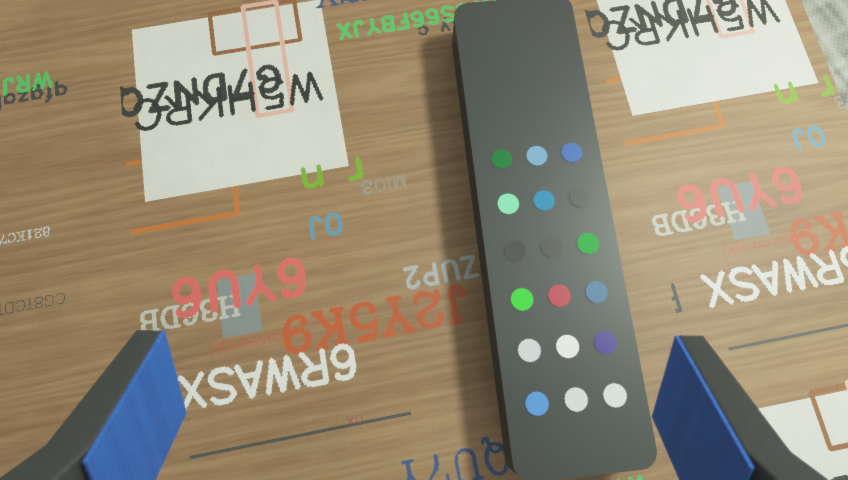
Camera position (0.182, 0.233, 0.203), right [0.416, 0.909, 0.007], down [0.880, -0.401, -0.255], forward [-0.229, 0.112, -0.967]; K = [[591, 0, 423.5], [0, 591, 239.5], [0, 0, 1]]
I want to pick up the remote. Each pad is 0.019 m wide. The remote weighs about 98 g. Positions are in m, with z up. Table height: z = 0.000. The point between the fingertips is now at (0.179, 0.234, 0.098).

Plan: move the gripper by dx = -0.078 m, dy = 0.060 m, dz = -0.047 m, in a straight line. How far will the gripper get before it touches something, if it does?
All the way
